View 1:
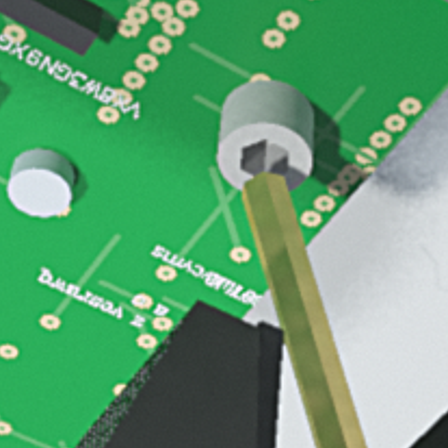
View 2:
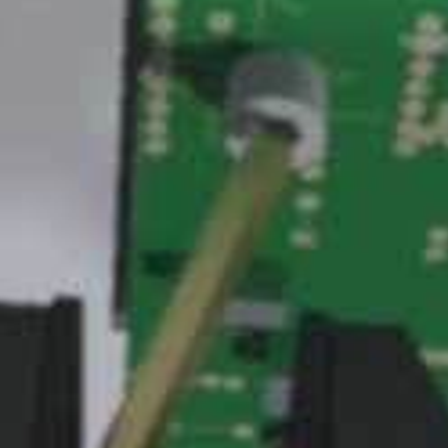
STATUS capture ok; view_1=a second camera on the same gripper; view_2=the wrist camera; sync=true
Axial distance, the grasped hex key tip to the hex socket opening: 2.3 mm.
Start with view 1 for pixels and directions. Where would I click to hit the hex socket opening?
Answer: [264, 160]
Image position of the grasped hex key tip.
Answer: [262, 185]
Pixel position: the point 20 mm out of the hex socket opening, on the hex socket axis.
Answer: [252, 333]
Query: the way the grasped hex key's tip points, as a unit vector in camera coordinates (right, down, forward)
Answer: [-0.27, -0.78, 0.56]
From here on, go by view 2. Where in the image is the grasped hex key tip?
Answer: [271, 149]
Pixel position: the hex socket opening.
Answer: [275, 135]
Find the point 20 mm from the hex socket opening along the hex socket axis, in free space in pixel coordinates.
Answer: [270, 331]
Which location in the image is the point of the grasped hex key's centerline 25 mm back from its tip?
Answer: [156, 393]
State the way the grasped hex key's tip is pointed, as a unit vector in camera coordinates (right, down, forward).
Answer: [0.30, -0.71, 0.63]
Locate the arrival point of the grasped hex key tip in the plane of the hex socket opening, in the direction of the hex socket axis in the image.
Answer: [271, 128]
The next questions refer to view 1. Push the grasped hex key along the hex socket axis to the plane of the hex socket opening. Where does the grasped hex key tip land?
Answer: [263, 167]
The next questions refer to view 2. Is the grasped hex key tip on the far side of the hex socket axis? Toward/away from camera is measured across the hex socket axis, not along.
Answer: No
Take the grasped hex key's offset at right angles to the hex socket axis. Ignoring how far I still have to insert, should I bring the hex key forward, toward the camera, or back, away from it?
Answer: I should bring it back.
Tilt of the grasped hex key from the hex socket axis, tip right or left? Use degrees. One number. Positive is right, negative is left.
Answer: +17
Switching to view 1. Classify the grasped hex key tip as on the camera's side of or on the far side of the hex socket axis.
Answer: Far side
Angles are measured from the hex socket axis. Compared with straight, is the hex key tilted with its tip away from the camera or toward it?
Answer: It's tilted with its tip toward the camera.
